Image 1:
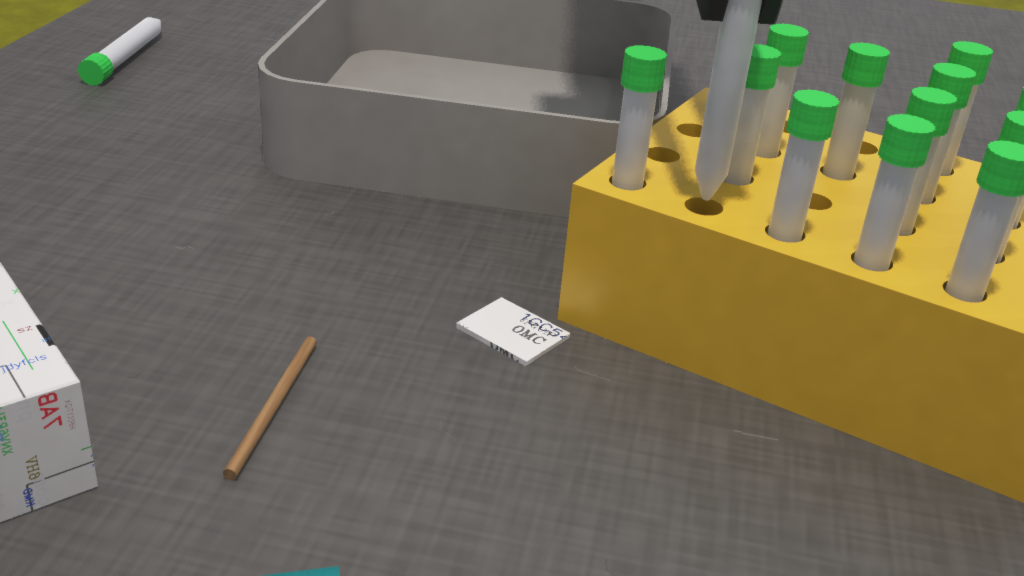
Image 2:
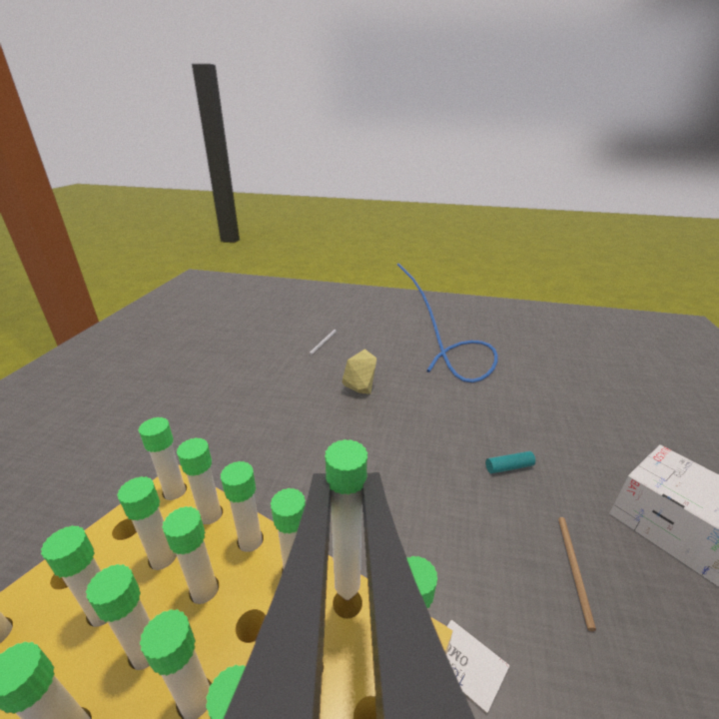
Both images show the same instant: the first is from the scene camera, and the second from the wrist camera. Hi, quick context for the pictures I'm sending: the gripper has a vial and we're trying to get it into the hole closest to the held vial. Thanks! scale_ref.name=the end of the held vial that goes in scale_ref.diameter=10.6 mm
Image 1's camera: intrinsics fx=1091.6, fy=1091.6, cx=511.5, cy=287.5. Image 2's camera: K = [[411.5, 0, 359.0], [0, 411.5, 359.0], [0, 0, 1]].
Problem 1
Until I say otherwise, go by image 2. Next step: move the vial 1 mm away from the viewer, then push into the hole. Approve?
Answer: Not yet. That move goes the wrong way. Shift the vial 1 mm toward the viewer. Then guide it straight in.
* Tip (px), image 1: [706, 198]
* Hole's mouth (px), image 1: [703, 206]
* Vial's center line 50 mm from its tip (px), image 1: [734, 49]
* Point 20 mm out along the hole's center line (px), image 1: [714, 150]
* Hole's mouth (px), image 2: [347, 602]
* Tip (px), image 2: [347, 596]
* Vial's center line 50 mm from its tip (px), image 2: [346, 518]
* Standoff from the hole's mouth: 3 mm
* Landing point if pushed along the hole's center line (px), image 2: [347, 600]
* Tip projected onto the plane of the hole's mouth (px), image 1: [704, 207]
